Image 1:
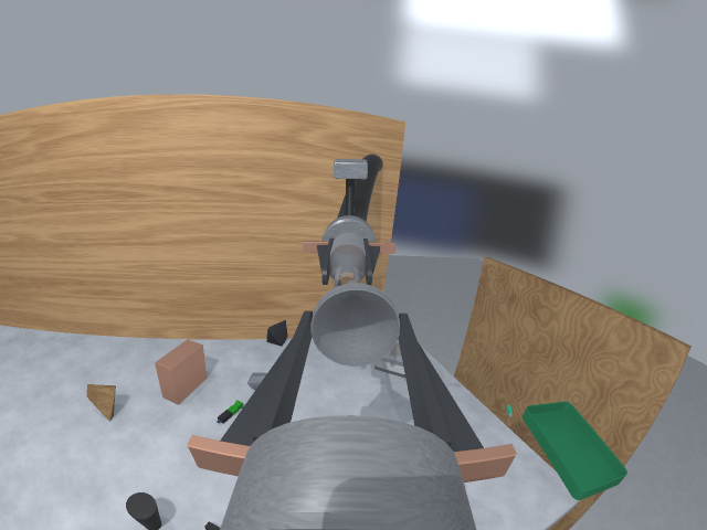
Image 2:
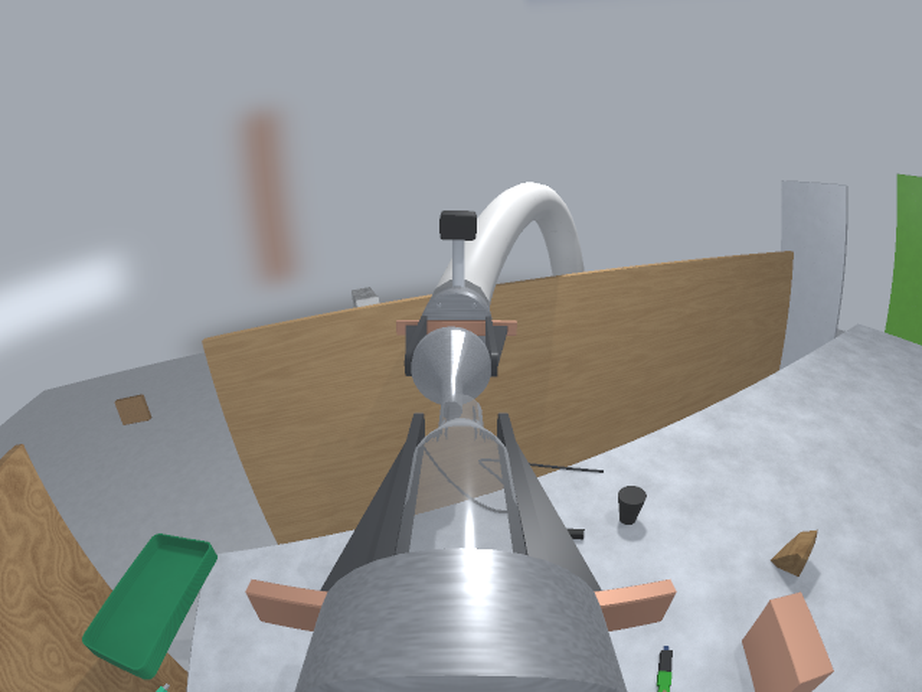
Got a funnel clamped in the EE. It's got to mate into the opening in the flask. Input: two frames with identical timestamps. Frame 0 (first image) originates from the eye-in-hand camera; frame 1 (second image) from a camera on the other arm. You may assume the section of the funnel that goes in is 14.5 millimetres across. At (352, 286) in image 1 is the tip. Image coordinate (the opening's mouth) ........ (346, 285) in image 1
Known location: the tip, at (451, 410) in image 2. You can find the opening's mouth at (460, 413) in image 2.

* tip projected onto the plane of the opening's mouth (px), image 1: (352, 285)
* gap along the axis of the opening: 2.8 mm
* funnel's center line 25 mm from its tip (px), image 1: (353, 298)
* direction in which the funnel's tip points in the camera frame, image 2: [0.02, 0.29, -0.96]
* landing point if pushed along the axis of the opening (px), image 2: (451, 413)
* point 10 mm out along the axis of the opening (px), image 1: (346, 289)
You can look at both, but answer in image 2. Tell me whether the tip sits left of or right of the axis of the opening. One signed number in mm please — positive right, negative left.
-5.1
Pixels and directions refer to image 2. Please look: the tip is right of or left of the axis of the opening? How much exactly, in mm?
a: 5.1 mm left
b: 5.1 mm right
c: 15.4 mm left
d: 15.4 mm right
a
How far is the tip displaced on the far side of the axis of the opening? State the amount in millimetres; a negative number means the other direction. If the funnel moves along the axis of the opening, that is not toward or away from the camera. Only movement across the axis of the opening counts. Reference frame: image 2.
0.1
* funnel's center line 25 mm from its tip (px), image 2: (451, 392)
